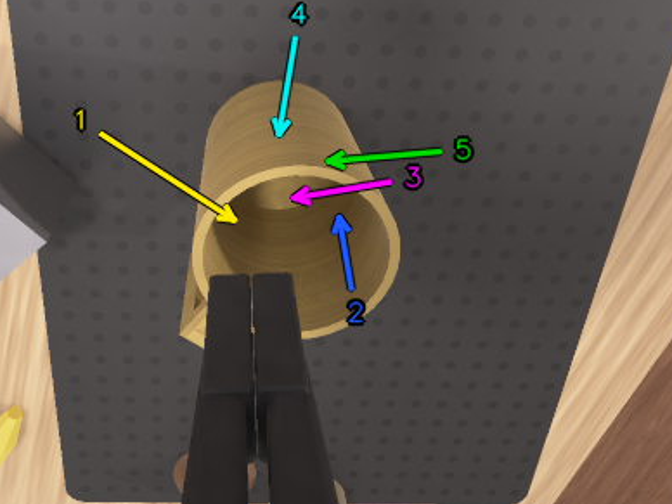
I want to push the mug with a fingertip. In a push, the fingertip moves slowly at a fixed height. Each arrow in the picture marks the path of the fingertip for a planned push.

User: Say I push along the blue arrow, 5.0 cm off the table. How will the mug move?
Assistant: It slides, and turns counterclockwise by about 30° (seen from above).
